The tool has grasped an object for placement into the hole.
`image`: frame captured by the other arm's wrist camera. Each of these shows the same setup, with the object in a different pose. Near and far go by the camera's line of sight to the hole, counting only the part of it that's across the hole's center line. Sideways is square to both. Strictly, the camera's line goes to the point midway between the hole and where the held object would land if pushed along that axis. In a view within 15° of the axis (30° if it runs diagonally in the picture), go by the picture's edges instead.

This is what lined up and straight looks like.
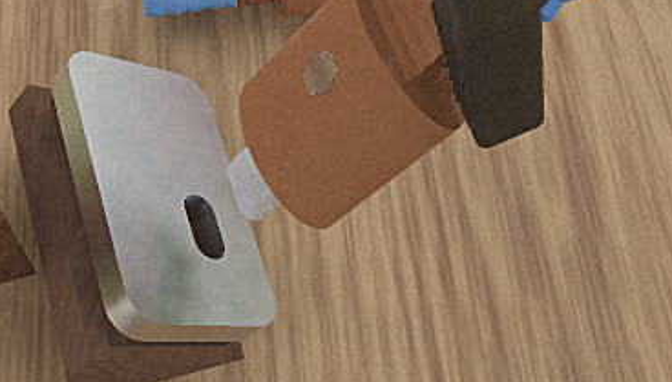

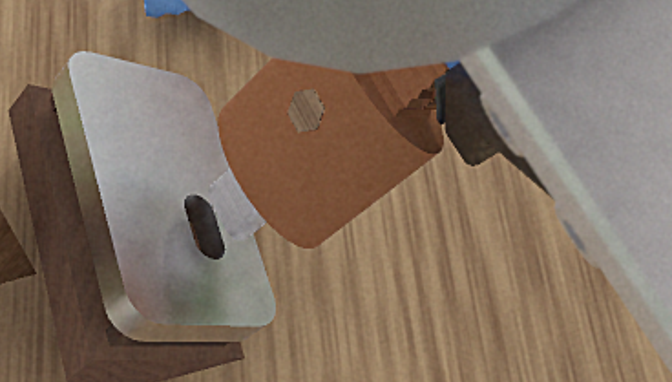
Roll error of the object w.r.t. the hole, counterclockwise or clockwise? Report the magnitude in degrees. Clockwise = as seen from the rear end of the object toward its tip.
12° counterclockwise
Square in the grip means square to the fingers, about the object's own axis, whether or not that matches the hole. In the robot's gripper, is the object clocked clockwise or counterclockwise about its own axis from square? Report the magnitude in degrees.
7° clockwise
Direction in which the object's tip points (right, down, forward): [-0.62, 0.51, 0.60]

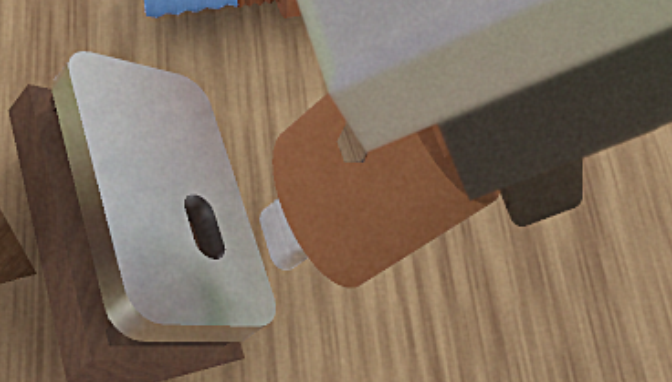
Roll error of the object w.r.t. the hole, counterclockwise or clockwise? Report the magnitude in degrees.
1° counterclockwise
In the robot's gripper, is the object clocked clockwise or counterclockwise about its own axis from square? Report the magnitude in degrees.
1° counterclockwise
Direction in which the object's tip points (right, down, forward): [-0.59, 0.44, 0.68]

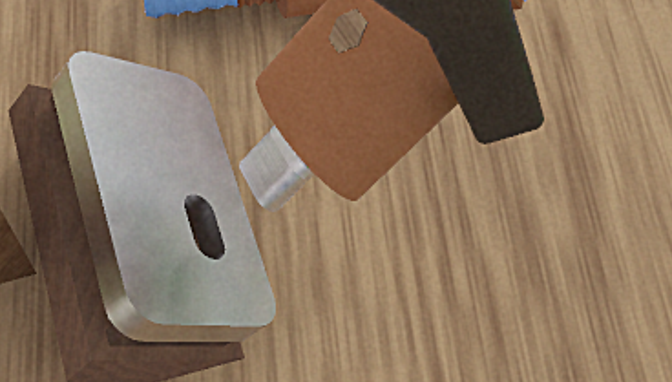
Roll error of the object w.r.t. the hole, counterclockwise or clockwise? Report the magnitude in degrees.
5° clockwise
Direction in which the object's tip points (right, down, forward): [-0.65, 0.64, 0.41]

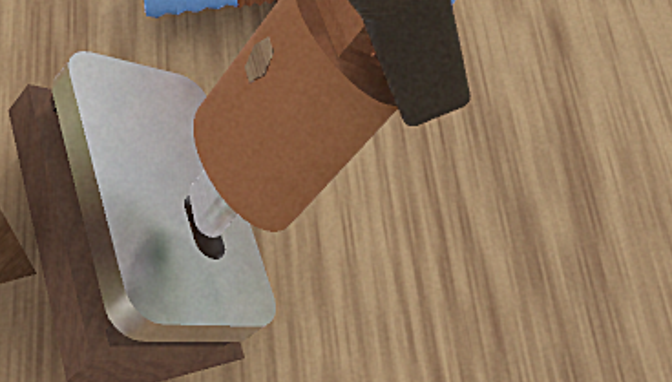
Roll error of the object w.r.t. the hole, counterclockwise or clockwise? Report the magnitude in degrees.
14° clockwise
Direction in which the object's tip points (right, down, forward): [-0.55, 0.61, 0.57]

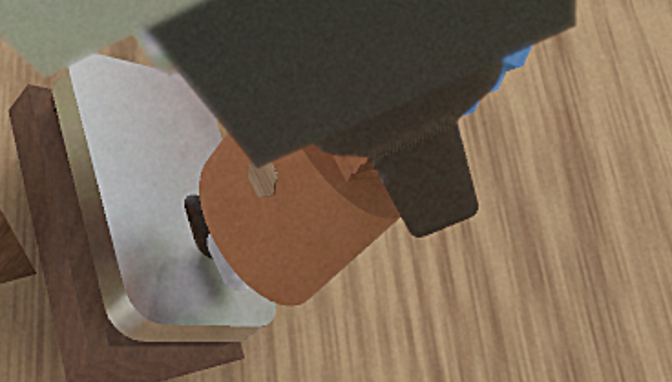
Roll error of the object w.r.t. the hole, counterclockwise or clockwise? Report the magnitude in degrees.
10° counterclockwise
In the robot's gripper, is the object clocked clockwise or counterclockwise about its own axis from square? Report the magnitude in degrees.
10° counterclockwise
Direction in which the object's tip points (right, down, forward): [-0.44, 0.48, 0.76]

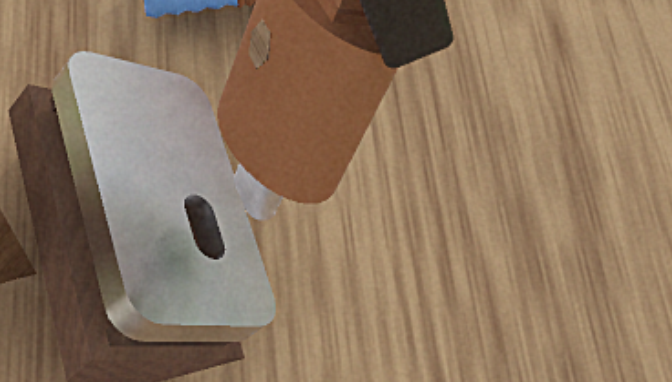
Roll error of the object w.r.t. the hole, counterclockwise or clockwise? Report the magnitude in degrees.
6° clockwise
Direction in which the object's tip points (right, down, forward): [-0.31, 0.69, 0.65]

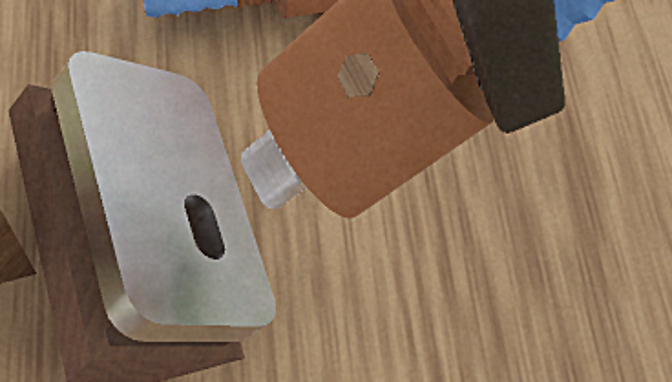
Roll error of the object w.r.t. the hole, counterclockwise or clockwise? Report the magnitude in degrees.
14° counterclockwise
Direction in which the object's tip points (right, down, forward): [-0.66, 0.48, 0.58]
